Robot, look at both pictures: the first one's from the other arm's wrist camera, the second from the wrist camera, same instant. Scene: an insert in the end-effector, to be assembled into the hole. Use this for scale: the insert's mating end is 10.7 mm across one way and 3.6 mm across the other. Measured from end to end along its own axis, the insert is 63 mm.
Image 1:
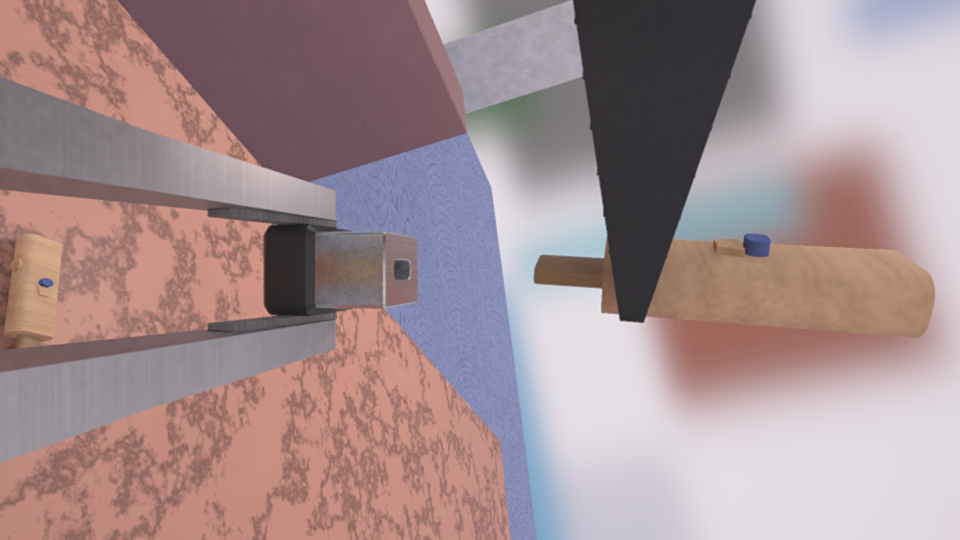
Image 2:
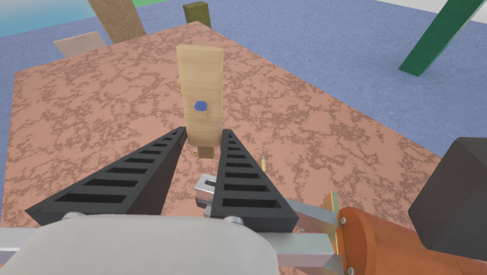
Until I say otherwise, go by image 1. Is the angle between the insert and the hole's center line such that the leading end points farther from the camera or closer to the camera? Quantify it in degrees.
2.7 degrees farther
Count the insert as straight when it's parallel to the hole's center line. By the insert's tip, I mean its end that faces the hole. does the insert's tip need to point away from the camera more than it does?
no
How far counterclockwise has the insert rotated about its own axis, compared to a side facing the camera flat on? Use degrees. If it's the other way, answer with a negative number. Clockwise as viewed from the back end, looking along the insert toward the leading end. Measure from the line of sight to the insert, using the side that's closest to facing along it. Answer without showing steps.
18.6
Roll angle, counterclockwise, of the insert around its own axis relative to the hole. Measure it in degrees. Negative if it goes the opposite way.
18.3
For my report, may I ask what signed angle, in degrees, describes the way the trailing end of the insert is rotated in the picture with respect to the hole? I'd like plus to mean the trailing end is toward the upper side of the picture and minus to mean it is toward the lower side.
-3.6°
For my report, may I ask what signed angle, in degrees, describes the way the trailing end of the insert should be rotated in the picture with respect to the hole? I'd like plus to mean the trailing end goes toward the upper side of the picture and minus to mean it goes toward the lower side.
+3.6°
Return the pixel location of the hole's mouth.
(402, 270)
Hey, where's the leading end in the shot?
(537, 268)
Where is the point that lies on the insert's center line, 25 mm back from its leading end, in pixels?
(671, 277)
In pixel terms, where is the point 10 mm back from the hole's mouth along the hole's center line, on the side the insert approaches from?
(451, 270)
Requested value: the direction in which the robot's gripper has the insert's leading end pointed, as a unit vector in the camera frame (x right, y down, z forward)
[-0.97, -0.06, 0.22]
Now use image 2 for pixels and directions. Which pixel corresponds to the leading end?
(206, 156)
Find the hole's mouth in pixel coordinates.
(211, 183)
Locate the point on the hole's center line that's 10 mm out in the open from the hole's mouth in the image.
(210, 174)
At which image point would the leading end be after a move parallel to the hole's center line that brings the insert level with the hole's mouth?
(210, 183)
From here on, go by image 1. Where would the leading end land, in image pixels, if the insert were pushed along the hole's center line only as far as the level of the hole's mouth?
(404, 268)
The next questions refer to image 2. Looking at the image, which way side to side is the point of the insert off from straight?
Left
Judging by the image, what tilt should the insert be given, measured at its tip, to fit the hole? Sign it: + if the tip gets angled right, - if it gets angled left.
4.2°
